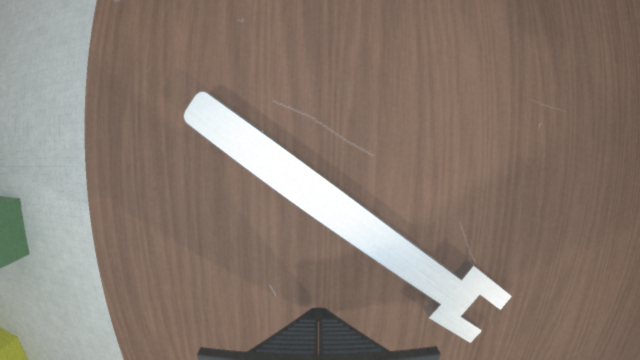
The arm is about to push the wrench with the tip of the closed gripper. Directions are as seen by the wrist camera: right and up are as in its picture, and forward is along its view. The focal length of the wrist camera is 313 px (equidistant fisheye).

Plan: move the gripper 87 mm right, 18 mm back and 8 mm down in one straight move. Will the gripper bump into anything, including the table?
No
